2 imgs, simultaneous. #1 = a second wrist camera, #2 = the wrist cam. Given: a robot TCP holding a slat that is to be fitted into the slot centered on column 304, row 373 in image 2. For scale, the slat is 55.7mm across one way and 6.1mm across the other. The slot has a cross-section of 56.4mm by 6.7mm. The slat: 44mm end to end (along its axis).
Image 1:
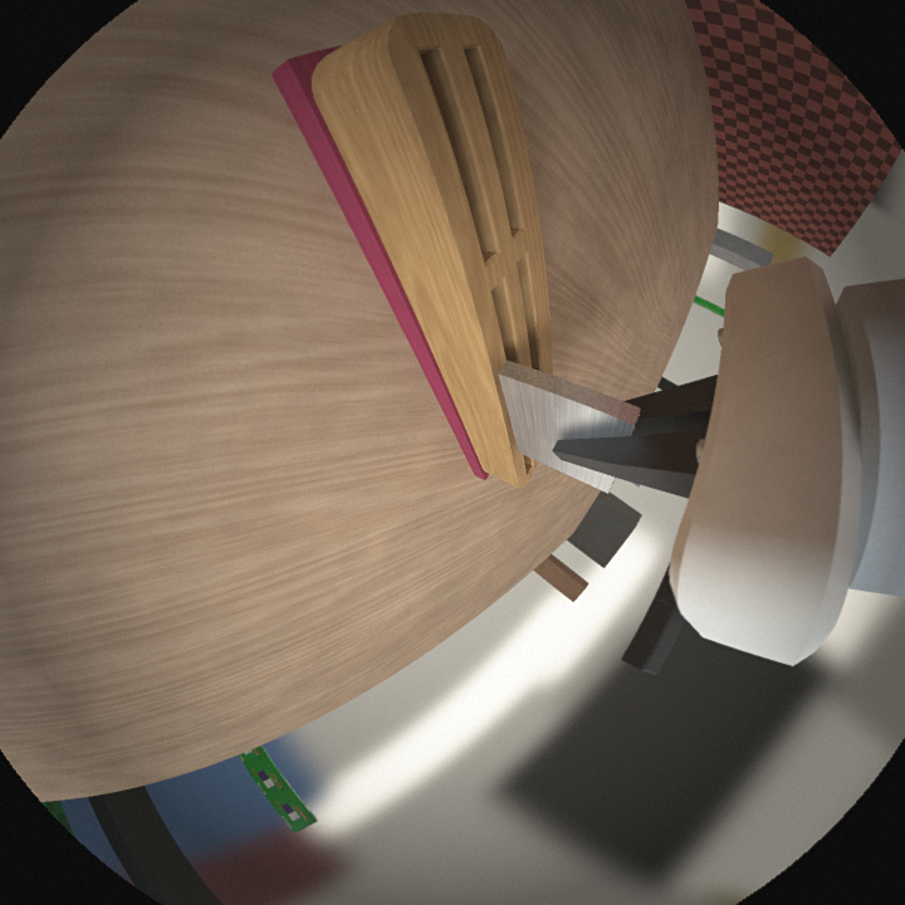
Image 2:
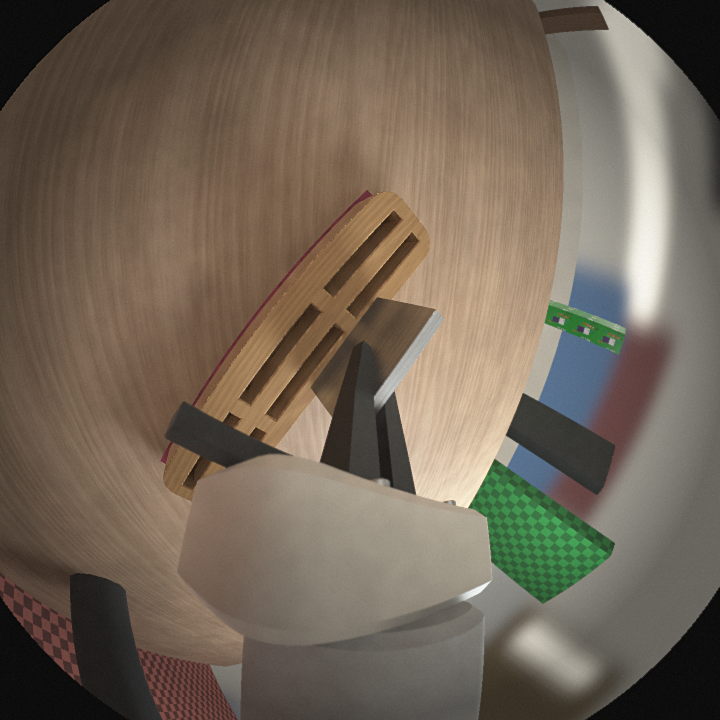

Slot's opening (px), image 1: [512, 353]
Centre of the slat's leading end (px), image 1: [513, 413]
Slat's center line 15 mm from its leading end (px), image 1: [548, 428]
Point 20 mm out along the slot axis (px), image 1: [566, 371]
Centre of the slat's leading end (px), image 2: [347, 344]
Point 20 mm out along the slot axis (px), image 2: [316, 390]
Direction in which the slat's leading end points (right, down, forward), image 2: [-0.42, -0.27, 0.86]
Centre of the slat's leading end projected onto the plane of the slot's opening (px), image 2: [346, 344]
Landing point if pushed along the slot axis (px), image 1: [509, 412]
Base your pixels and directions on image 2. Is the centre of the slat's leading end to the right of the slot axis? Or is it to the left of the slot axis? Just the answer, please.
Right
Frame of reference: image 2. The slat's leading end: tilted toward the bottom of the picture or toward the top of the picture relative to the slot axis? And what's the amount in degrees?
0°
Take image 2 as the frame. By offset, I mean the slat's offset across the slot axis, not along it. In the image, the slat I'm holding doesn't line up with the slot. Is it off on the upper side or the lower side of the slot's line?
upper
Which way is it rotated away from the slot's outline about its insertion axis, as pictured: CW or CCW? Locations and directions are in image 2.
CCW
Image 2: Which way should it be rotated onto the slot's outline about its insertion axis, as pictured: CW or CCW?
CW
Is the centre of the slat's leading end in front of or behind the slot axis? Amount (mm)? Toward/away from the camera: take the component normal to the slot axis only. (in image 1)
15.7 mm behind
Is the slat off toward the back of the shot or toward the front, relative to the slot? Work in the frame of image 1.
Toward the back
